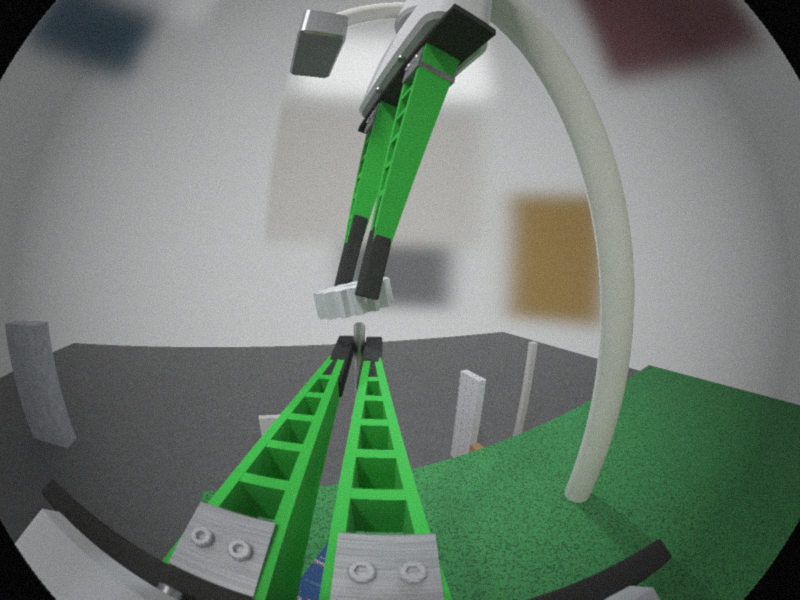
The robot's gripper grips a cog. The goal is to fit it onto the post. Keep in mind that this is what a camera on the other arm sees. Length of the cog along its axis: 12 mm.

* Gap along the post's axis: 6.7 mm
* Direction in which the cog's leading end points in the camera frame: [0.18, 0.97, 0.16]
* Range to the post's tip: 13.7 cm
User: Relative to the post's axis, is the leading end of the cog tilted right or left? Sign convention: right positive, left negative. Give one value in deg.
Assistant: 12
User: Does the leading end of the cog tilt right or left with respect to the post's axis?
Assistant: Right
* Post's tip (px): (359, 322)
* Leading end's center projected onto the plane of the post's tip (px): (355, 323)
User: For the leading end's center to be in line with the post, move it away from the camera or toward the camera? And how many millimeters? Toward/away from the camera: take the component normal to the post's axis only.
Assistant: Can't tell exactly from this view: probably between 3.0 mm toward and 7.0 mm away. A closer look or another angle would help.
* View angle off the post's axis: 78 deg
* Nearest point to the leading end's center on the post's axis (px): (359, 309)
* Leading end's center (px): (355, 309)
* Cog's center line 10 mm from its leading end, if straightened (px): (356, 288)
